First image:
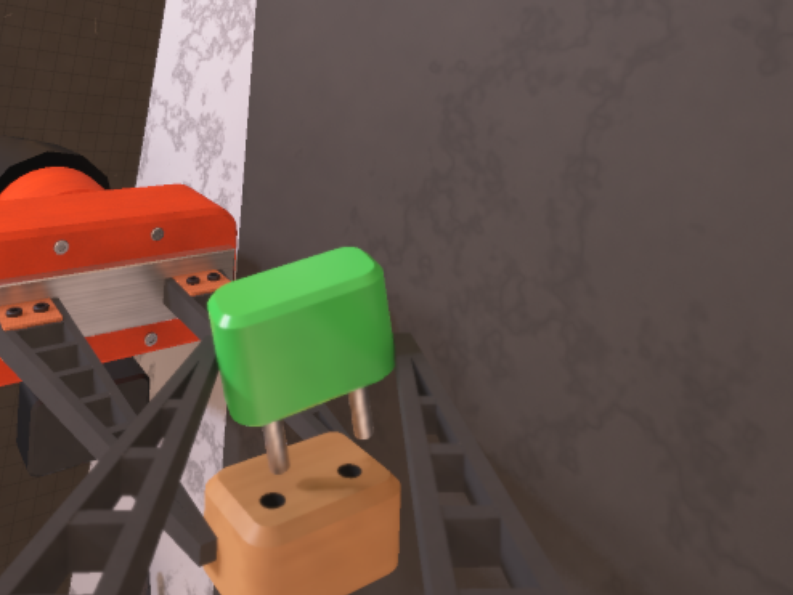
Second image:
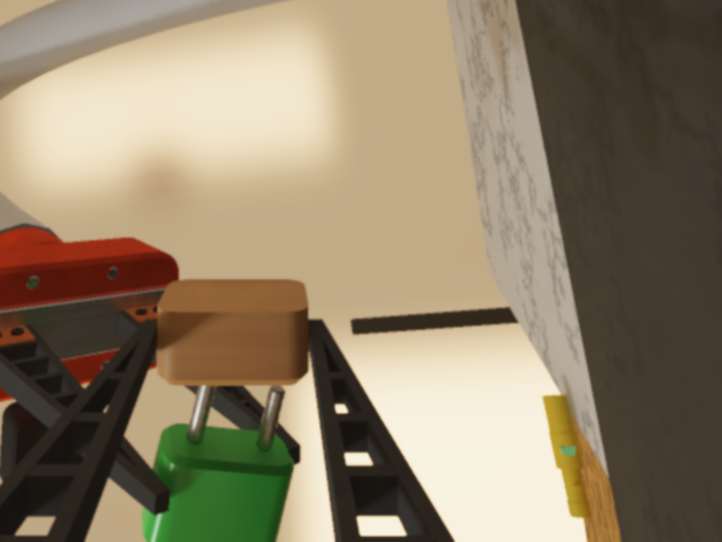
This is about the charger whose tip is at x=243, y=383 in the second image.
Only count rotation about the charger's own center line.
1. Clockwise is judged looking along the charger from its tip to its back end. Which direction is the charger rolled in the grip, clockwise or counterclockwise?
clockwise

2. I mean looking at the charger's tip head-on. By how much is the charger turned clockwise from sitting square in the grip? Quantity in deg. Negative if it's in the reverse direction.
21

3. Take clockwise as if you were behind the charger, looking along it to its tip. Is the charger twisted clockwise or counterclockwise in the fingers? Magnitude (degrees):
counterclockwise, 21°

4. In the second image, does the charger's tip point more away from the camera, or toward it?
toward

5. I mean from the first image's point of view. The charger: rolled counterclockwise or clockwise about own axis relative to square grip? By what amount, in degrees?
counterclockwise, 21°
